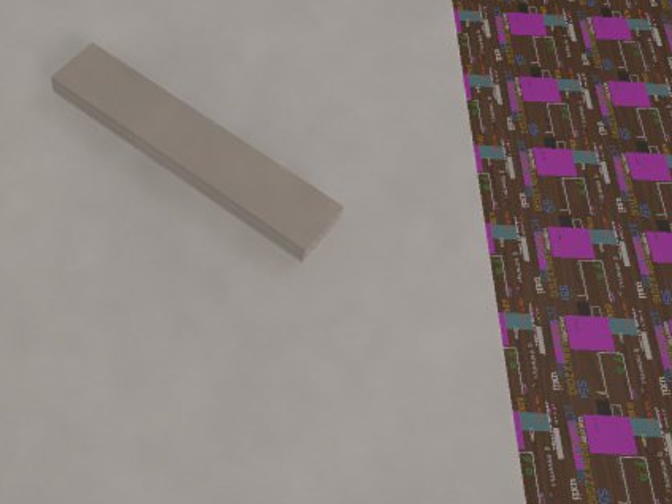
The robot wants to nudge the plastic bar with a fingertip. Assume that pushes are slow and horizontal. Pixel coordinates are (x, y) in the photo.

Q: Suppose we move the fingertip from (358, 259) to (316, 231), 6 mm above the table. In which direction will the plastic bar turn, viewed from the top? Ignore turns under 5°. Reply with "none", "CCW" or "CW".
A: none
